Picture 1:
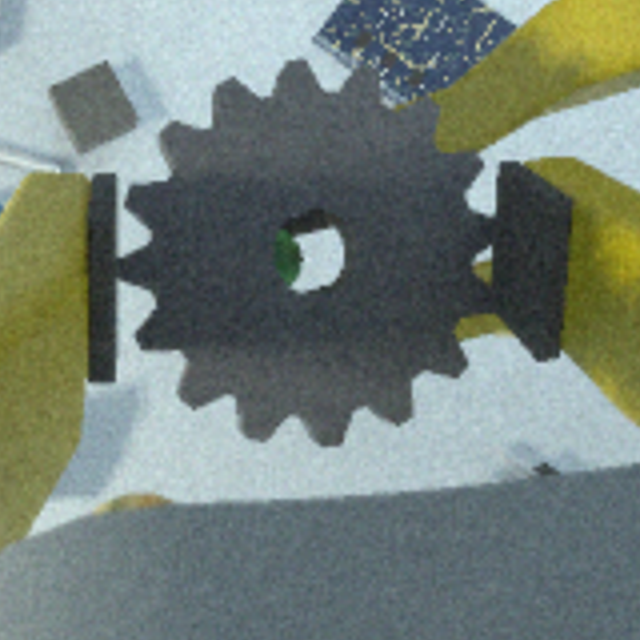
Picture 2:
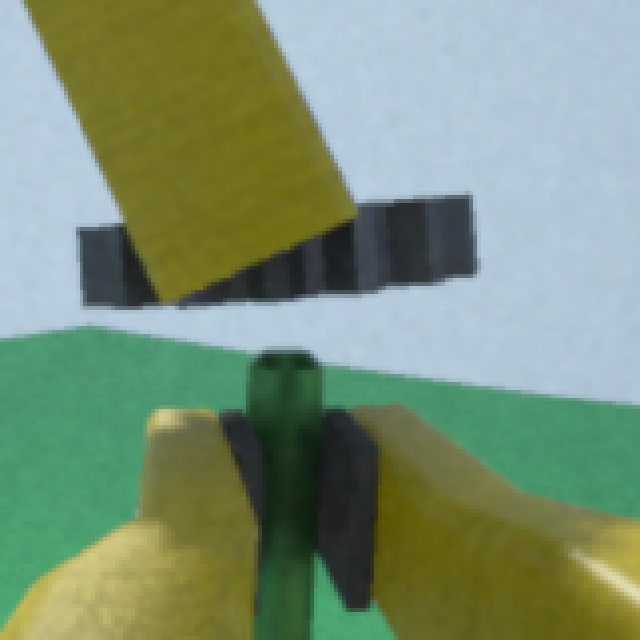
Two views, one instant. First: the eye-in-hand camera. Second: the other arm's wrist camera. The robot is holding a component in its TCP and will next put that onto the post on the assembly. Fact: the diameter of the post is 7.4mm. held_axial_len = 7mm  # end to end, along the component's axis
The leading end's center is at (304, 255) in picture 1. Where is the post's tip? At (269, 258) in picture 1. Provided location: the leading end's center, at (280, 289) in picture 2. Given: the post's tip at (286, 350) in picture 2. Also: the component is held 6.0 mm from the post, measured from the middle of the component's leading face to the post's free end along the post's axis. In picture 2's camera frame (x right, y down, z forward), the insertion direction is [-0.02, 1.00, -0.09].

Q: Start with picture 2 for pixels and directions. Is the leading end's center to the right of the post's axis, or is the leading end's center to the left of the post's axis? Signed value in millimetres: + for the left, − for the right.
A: 0.8

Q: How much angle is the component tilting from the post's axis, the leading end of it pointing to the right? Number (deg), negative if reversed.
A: 6

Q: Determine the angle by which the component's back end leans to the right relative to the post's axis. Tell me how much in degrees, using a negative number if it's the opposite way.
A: -6
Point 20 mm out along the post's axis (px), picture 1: (291, 229)
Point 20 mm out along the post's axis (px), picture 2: (290, 142)
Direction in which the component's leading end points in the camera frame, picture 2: [0.08, 0.99, -0.10]
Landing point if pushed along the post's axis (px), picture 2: (278, 353)
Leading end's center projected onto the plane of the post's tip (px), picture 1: (297, 262)

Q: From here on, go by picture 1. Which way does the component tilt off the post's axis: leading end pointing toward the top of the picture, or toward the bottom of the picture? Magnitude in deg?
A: Up, 6°

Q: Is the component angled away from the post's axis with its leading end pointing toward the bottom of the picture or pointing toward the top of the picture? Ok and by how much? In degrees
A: Up, 6°
